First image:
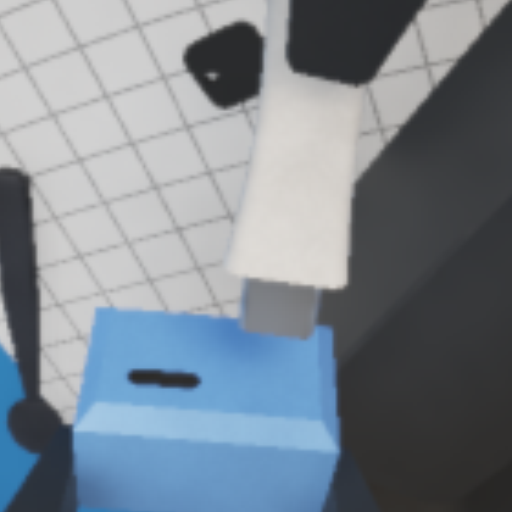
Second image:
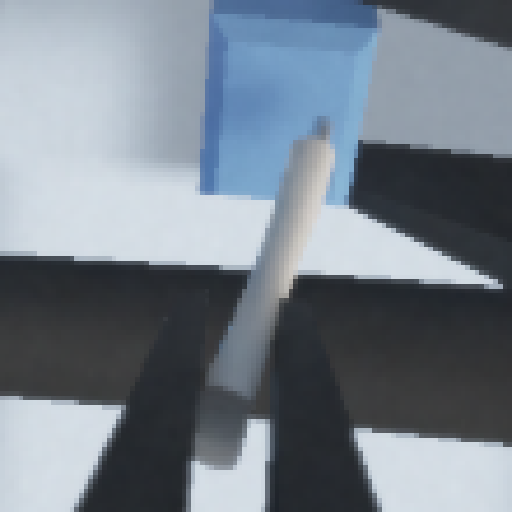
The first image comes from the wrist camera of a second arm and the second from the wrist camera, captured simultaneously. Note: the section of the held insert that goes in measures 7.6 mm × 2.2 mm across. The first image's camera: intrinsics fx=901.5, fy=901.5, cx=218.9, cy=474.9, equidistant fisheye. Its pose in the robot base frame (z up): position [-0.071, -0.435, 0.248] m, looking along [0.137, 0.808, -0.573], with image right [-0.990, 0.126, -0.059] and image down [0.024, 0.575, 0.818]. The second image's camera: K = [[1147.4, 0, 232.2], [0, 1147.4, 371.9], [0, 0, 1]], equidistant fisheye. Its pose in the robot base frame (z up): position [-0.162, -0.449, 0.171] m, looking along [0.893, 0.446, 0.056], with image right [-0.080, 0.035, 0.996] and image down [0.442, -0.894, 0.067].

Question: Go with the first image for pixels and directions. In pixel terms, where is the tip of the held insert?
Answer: [275, 330]
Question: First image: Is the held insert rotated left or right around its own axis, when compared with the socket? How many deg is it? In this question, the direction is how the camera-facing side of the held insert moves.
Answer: Left, 4 deg
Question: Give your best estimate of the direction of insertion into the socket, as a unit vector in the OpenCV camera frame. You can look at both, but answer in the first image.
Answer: [-0.08, 0.60, 0.80]
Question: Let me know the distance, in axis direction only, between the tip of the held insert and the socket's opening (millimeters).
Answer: 9 mm
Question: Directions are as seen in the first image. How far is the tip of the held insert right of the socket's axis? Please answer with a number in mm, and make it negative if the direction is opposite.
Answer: 11
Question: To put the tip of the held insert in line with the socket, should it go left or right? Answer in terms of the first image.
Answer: Left
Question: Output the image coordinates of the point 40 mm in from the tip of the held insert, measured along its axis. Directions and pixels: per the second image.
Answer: [220, 425]
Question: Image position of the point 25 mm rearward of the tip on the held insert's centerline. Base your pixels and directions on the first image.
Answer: [313, 86]
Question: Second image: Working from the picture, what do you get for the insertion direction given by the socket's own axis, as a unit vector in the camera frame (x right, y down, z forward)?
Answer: [0.06, -0.78, 0.62]
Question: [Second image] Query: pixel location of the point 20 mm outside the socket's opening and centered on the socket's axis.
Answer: [302, 282]
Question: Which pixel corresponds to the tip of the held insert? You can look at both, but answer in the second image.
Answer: [319, 141]
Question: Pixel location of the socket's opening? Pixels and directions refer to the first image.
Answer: [163, 378]
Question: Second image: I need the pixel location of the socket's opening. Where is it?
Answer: [304, 161]
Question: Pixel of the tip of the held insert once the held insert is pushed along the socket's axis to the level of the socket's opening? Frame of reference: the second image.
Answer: [319, 92]
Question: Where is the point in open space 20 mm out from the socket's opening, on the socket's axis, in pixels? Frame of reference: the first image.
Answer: [172, 228]
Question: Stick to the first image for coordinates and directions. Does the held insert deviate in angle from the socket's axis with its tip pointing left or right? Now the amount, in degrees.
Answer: 0 deg
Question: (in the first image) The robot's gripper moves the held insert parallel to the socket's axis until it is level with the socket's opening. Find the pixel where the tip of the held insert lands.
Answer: [264, 390]
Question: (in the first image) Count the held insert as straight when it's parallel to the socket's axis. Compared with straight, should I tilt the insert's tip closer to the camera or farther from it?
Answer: Farther from the camera.
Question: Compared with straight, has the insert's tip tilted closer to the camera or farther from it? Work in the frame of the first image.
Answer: Closer to the camera.
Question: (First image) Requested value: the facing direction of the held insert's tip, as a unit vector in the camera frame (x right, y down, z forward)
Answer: [-0.10, 0.75, 0.65]
